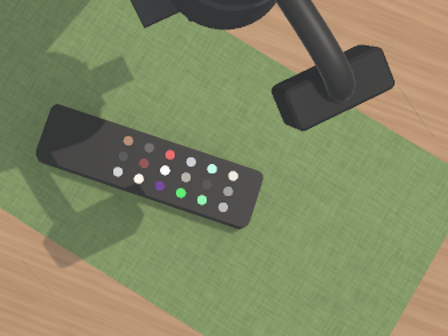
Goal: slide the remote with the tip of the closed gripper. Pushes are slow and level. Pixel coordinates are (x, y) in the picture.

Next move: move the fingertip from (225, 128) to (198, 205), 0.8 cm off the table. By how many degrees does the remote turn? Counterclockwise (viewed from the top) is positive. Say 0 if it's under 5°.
-30
